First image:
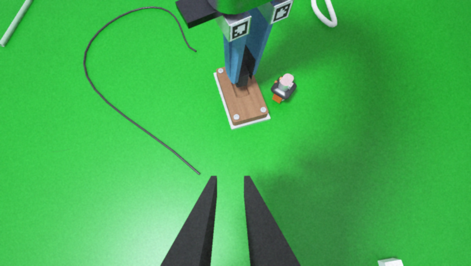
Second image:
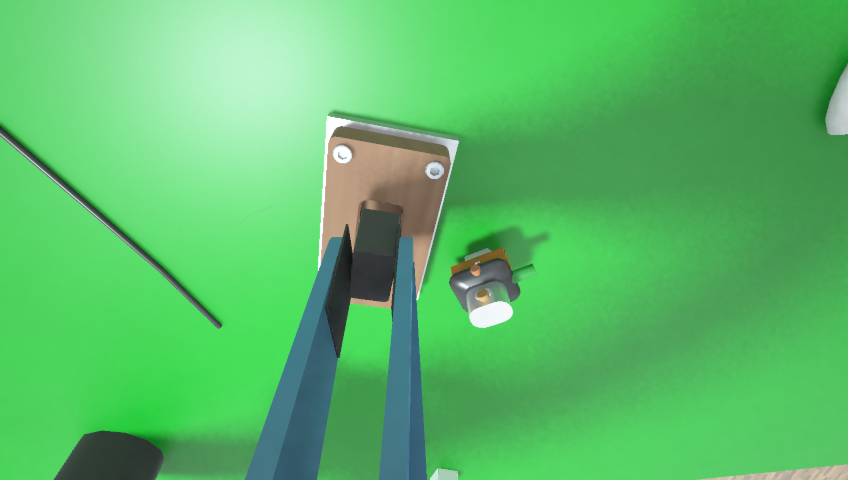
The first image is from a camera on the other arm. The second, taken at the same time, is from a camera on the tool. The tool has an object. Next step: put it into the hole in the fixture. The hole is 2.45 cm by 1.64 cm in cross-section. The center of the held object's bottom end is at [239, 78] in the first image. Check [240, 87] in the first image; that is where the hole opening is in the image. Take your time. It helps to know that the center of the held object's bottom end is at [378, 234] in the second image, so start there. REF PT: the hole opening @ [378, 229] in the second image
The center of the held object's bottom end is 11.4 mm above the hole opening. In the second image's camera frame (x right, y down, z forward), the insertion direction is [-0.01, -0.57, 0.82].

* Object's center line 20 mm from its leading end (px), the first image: [240, 69]
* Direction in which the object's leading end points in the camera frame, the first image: [-0.02, 0.29, 0.96]
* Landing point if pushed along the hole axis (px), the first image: [239, 84]
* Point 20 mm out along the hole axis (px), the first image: [241, 78]
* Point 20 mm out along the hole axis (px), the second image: [374, 260]
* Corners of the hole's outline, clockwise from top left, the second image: [361, 200], [403, 207], [394, 256], [355, 250]
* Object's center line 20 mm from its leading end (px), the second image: [372, 272]

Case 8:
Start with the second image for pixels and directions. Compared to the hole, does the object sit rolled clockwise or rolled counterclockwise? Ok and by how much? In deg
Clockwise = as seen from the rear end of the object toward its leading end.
0 degrees
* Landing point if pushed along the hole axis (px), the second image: [380, 218]

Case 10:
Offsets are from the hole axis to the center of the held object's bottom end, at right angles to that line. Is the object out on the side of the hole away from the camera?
No

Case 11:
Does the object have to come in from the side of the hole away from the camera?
No
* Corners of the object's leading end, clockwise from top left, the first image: [231, 72], [242, 69], [247, 85], [236, 88]

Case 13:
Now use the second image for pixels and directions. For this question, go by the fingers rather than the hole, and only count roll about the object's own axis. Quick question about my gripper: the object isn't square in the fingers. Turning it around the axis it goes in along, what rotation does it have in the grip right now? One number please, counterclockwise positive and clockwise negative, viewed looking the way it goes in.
-11°

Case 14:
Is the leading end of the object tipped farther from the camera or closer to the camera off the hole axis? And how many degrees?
Closer, 5 degrees

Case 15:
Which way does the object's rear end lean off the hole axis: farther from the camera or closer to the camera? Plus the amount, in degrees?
Farther, 5 degrees
